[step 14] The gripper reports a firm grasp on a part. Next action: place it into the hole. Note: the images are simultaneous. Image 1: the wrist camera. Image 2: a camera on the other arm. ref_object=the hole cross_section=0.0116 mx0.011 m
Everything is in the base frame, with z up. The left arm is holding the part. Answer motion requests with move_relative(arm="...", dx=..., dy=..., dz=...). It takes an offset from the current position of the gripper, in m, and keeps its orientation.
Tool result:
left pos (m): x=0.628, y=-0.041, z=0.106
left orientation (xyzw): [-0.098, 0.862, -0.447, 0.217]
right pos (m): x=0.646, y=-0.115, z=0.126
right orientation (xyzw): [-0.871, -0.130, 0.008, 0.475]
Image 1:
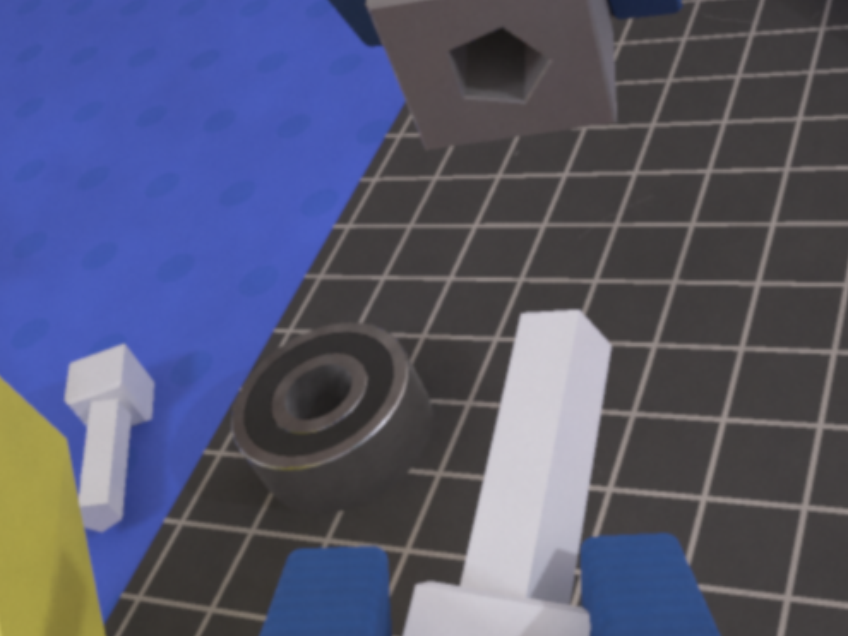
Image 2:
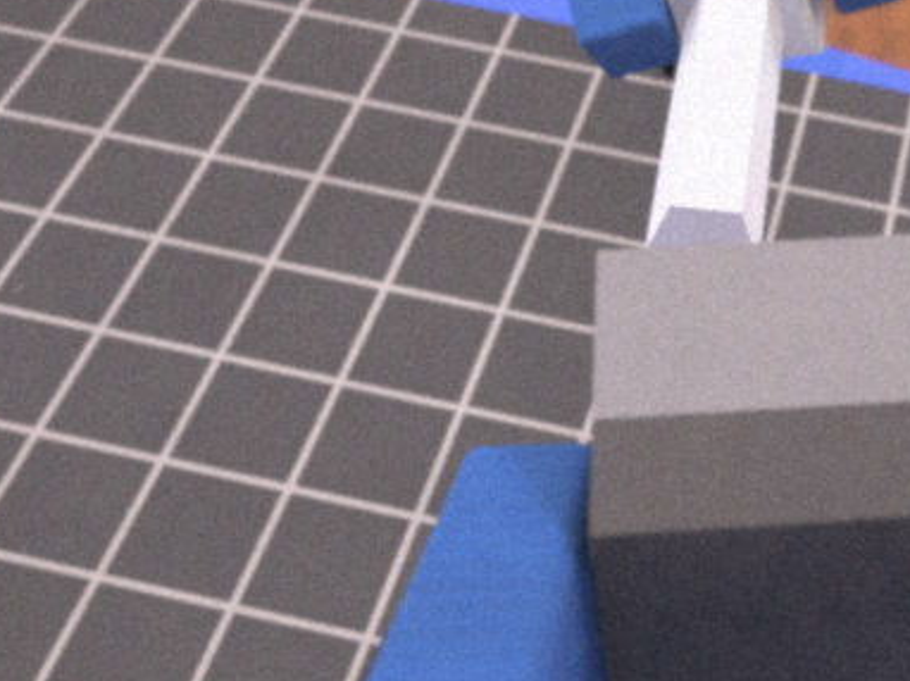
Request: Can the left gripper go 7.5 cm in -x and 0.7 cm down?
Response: move_relative(arm="left", dx=-0.075, dy=0.000, dz=-0.007)
